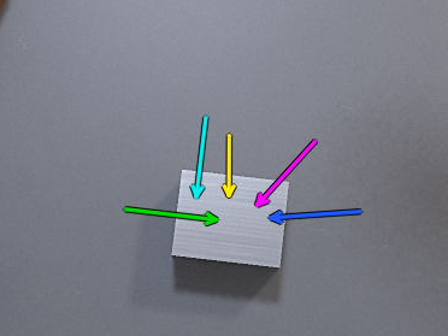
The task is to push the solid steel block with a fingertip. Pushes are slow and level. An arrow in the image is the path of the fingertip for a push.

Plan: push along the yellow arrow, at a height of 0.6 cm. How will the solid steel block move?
It slides along with almost no turn.

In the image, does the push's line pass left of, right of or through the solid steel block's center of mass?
Through it

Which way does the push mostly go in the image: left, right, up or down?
down
